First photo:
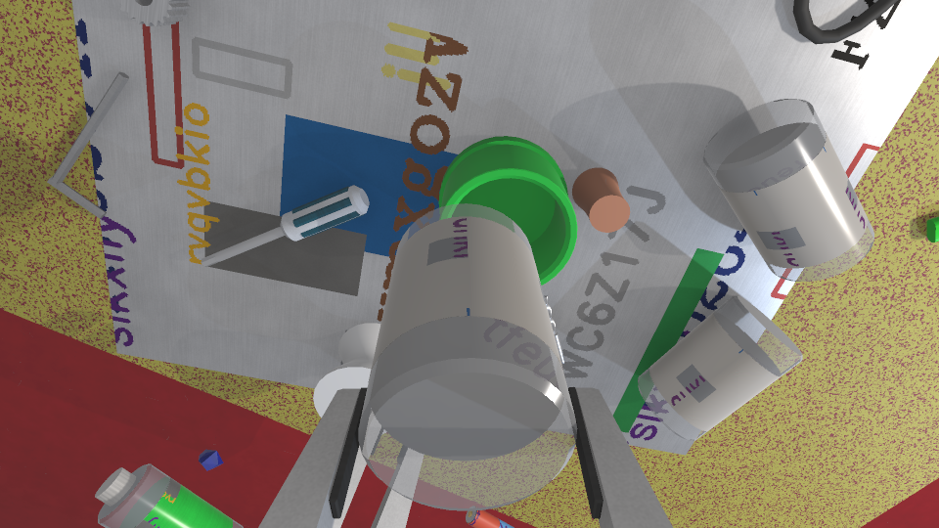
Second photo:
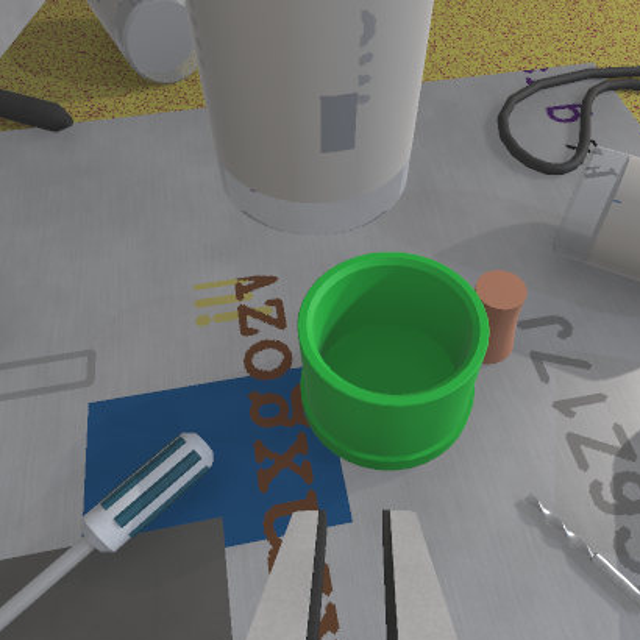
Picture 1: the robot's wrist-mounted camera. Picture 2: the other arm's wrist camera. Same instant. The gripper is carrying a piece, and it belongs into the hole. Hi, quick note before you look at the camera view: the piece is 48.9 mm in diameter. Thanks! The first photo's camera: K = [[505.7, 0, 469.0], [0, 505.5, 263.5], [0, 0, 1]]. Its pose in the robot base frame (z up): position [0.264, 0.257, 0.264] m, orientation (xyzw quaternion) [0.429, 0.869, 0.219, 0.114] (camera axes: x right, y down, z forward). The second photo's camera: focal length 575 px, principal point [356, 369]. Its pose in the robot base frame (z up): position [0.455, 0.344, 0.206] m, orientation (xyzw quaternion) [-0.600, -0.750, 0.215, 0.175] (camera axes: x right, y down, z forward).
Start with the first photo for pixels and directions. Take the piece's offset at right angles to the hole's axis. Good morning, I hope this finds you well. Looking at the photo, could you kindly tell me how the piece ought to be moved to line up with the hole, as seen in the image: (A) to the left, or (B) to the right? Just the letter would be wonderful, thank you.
B
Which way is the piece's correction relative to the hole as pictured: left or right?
Right
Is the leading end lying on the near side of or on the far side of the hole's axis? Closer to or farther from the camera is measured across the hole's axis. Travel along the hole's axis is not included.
Near side
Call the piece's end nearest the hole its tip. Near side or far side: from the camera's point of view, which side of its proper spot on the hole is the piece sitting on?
Near side
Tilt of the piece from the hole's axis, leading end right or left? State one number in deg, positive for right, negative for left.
-2
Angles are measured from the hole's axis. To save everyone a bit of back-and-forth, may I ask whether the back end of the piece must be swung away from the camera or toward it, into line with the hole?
Toward
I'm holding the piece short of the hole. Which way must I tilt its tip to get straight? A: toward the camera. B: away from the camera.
B
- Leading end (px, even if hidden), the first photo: [464, 264]
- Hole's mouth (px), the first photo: [507, 235]
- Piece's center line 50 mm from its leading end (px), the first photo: [466, 357]
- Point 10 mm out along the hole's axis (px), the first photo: [508, 245]
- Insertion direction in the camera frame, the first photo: [0.01, -0.48, 0.88]
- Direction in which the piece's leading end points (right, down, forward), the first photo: [-0.02, -0.51, 0.86]
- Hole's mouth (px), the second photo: [393, 321]
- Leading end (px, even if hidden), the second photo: [314, 172]
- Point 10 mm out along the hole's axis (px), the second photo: [394, 303]
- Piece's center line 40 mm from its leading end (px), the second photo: [310, 15]
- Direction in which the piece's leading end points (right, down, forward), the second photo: [-0.05, 0.52, 0.85]
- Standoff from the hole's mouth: 56.9 mm
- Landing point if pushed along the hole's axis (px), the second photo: [323, 306]
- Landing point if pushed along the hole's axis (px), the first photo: [466, 204]
